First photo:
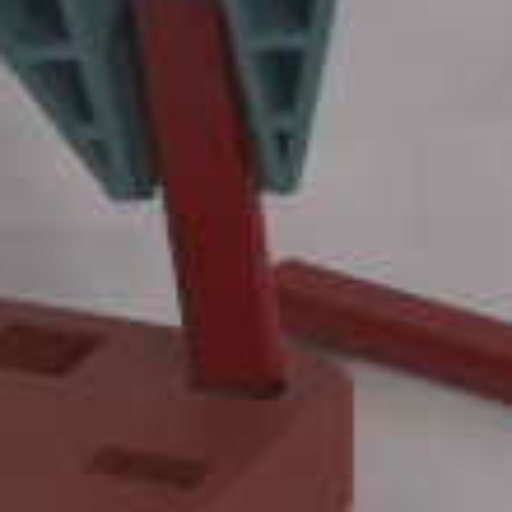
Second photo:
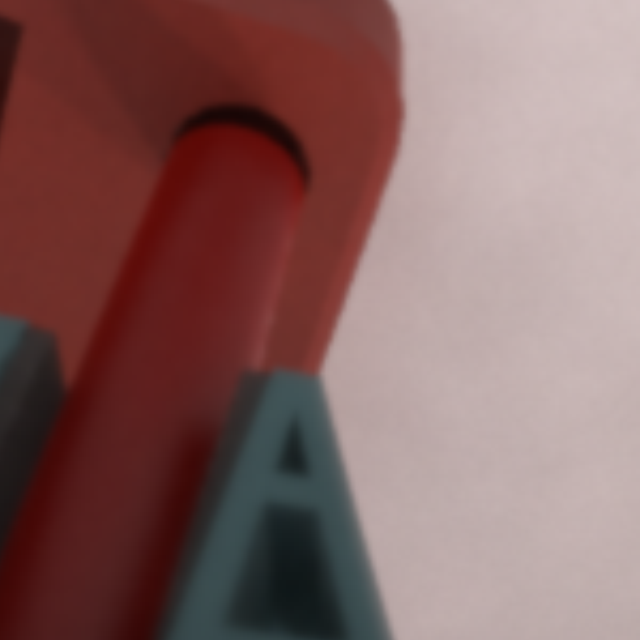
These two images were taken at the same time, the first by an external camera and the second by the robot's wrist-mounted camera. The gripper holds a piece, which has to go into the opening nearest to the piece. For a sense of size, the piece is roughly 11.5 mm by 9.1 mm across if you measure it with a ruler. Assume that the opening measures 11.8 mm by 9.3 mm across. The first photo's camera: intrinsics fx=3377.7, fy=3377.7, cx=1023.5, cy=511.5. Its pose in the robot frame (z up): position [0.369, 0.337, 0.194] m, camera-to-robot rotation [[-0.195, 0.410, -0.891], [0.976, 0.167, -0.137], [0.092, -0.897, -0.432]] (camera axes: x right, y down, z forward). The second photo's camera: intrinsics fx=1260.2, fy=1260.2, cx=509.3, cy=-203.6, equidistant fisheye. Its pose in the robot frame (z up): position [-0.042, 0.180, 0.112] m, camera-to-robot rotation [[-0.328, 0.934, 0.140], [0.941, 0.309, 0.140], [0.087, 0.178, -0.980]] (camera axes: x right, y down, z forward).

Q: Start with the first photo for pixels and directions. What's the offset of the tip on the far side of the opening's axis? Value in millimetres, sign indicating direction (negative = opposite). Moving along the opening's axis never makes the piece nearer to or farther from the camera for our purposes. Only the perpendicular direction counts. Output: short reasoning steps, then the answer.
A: The first photo: tip at (237, 366), opening at (237, 383)
The second photo: tip at (233, 183), opening at (237, 169)
Let g be the gap along the axis, d the offset away from the first photo's camera, and s the offset to the right in the first photo
s ≈ 0.0 mm
In the first photo it looks 2.2 mm out along the axis: 0.91 g + 0.41 d = 2.2
In the second photo it looks 1.2 mm out along the axis: 0.47 g - 0.83 d - 0.31 s = 1.2
Solving: g = 2.4 mm, d = -0.1 mm
So: -0.1
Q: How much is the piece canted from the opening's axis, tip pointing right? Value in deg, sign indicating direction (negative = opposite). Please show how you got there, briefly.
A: Tip at (237, 366)
30 mm back along its center line: (204, 153)
If it were straight, that would be at (235, 136)
The difference has a component of 30.5 px left
At about 8.63 px/mm, that's 30.5 / 8.63 = 3.5 mm
Its rear end leans asin(3.5 / 30) = 7° that way, so its tip points right
So: 7
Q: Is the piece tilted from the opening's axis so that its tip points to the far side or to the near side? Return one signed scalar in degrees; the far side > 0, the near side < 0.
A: 9
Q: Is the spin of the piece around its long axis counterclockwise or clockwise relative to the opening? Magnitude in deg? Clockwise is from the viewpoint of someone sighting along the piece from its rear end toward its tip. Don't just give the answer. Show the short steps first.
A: Across its tip, its midline runs from (190, 366) to (284, 365)
Matched to the opening, that would run from (193, 360) to (281, 371)
So it's rolled about 14° counterclockwise
So: counterclockwise, 14°
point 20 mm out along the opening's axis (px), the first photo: (236, 233)
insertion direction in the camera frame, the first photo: [-0.09, 0.90, 0.43]
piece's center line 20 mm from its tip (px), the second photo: (175, 352)
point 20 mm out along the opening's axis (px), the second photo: (205, 299)
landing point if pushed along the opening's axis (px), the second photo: (236, 170)
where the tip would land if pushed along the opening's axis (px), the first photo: (237, 384)
